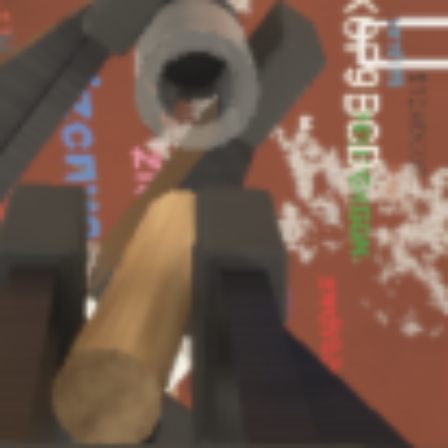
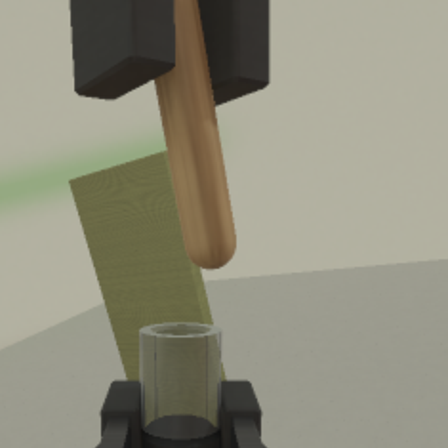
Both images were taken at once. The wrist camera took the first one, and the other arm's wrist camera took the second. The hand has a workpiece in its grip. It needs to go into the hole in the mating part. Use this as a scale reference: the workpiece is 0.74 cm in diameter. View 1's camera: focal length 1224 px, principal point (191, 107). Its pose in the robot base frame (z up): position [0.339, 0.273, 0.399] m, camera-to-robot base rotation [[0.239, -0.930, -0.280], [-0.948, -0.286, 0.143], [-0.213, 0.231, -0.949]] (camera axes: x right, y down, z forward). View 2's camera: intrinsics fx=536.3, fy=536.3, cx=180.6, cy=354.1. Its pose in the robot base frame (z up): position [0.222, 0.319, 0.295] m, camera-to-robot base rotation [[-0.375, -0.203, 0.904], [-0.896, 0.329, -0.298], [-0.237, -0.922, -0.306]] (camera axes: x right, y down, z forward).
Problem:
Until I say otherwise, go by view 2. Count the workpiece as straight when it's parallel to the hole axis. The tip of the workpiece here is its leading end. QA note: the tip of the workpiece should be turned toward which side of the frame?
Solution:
Left
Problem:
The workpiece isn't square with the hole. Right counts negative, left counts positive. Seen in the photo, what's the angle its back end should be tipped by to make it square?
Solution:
-10.6°
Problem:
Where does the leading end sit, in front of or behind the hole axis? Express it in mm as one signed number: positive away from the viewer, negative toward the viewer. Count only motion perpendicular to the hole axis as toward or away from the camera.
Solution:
-9
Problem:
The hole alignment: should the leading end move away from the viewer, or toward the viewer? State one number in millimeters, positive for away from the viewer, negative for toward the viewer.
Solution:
9
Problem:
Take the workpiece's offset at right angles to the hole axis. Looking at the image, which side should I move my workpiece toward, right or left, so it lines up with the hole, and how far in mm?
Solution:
Left, 5 mm
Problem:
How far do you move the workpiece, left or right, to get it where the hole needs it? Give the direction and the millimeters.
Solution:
5 mm left
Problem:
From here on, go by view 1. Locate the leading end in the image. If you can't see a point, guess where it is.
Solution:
(184, 218)
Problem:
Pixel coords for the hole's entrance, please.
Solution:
(196, 91)
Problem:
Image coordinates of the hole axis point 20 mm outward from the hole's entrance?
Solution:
(204, 151)
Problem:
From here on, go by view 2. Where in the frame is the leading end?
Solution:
(215, 268)
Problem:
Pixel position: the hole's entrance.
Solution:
(180, 329)
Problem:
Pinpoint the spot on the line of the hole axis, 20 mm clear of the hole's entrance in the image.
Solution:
(180, 203)
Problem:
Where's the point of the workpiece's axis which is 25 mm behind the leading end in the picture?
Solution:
(182, 83)
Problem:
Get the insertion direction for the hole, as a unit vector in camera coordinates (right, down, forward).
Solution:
[0.00, 0.98, 0.22]
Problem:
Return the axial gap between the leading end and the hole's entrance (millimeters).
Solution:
11 mm
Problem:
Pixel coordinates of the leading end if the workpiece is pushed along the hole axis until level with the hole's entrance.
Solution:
(214, 340)
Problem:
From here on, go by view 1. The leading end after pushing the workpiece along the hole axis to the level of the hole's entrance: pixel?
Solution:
(181, 182)
